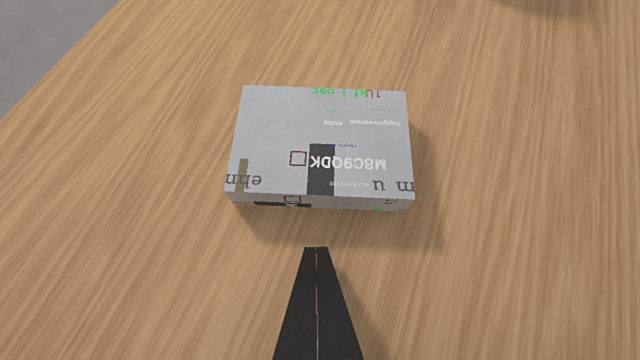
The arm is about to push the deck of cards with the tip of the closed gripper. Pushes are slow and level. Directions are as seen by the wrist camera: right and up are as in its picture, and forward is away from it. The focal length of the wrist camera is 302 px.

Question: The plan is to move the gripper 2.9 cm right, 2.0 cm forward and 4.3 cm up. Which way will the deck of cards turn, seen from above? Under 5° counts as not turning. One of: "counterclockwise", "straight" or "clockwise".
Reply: counterclockwise

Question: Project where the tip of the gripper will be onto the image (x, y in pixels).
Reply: (372, 161)
